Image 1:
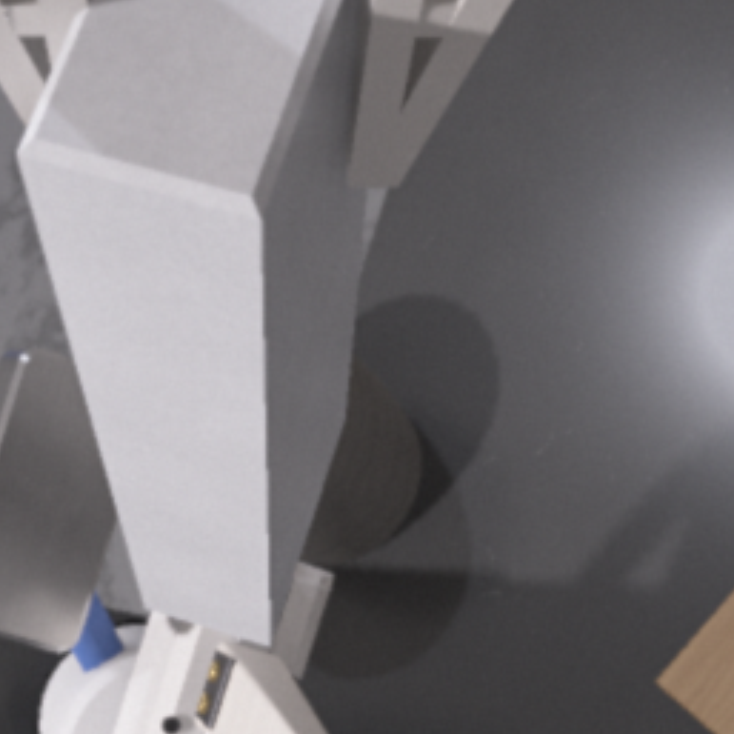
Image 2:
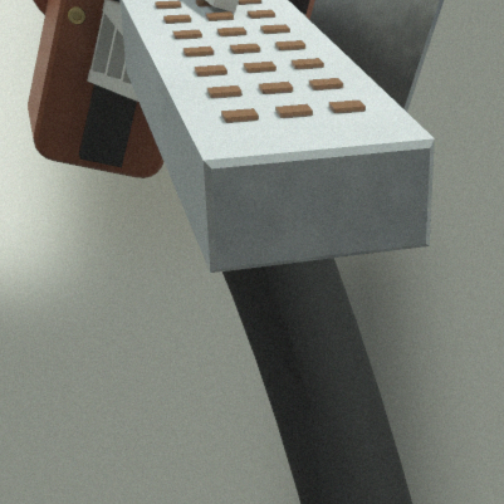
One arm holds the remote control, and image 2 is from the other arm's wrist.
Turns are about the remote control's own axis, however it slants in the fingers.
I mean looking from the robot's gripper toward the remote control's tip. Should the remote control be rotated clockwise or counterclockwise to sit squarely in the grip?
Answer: Counterclockwise
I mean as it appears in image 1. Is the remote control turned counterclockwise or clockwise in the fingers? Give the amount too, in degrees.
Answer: 18 degrees clockwise
